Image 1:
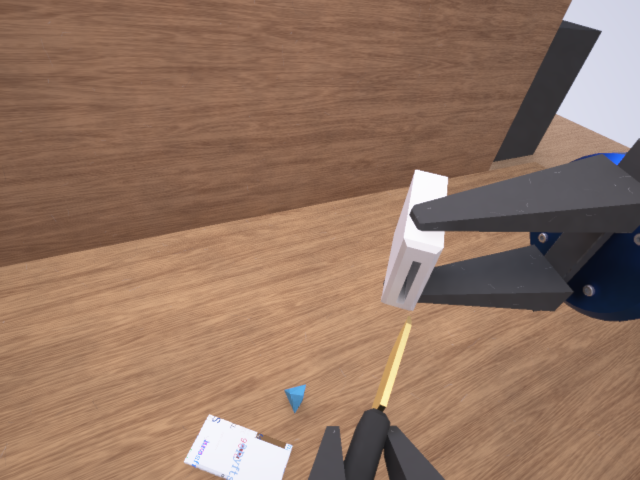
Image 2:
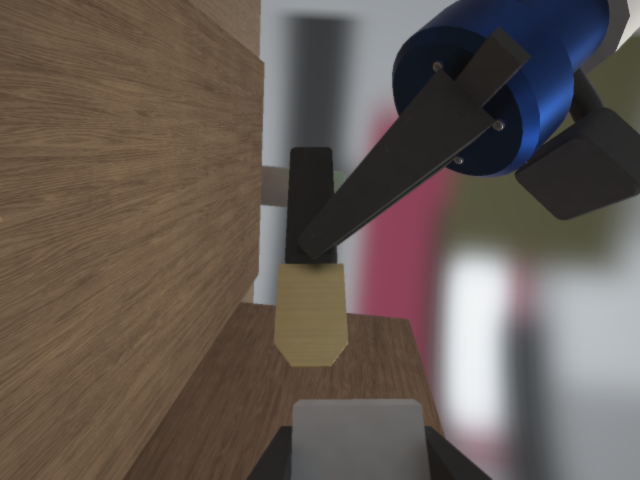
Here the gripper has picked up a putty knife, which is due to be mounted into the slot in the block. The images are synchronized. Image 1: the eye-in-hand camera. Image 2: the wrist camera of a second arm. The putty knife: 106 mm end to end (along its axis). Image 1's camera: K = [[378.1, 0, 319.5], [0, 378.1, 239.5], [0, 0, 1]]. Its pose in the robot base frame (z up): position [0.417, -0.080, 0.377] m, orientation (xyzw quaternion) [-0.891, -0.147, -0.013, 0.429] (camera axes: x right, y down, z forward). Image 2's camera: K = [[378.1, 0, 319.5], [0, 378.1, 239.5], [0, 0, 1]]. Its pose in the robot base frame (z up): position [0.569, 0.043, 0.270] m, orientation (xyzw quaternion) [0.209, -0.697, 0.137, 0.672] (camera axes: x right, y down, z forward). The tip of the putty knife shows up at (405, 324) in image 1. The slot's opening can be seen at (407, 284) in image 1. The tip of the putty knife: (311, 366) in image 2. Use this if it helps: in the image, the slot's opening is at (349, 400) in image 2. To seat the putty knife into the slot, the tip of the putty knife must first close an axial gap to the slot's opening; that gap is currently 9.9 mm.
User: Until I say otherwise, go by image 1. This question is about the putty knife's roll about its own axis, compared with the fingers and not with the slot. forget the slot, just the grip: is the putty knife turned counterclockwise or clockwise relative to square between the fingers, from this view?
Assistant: clockwise

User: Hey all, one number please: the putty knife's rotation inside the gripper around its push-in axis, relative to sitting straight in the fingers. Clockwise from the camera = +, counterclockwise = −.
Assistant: 8°
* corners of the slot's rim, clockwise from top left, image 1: (413, 260), (421, 263), (403, 304), (395, 302)

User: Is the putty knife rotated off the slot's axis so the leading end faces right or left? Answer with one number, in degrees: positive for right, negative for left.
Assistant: 8
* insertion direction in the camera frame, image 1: [0.27, -0.67, 0.69]
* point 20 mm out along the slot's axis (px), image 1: (401, 327)
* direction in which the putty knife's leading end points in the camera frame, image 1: [0.40, -0.63, 0.66]
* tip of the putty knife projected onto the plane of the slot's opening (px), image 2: (310, 400)
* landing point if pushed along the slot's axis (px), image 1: (407, 304)

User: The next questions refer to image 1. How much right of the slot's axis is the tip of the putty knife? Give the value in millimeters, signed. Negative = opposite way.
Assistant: 1
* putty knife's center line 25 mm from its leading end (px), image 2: (311, 297)
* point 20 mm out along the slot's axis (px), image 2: (346, 337)
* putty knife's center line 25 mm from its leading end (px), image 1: (386, 381)
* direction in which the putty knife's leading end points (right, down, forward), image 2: [0.01, 0.80, -0.60]

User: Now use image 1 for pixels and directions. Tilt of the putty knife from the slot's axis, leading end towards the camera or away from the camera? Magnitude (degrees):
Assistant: 1° away

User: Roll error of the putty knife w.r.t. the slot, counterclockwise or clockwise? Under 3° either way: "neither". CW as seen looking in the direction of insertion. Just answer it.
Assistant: neither

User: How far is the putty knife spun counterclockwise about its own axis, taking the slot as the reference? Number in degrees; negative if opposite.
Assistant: -1

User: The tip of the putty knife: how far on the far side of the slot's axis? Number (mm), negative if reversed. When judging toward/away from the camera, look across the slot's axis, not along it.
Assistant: 13

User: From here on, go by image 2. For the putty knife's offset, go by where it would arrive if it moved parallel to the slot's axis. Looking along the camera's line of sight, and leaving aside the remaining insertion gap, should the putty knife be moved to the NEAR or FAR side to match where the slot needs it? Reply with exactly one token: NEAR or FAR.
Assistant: FAR

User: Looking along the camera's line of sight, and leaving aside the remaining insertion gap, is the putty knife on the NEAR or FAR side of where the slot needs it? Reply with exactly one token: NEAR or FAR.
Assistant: NEAR

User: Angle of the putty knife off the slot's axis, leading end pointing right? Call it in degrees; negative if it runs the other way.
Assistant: 0
